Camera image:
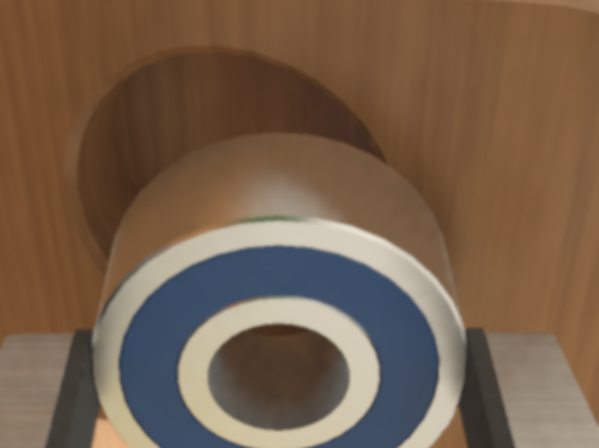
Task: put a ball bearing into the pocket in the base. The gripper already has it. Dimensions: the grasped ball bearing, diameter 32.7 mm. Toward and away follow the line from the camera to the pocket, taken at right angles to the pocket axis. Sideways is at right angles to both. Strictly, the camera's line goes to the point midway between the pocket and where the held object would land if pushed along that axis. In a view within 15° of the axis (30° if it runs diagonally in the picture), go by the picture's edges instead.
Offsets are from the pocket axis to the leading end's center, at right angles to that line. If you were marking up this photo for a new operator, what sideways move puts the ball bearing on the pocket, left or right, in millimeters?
Left, 7.5 mm
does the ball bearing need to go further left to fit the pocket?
yes
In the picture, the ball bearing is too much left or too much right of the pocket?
Too much right
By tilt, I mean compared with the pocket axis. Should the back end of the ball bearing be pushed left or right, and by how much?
Left, 12°
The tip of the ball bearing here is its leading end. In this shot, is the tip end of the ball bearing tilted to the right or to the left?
It's tilted to the left.
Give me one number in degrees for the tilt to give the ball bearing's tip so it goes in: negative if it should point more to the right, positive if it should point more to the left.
-12°
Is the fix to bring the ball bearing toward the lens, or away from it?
Toward the lens, 0.7 mm.
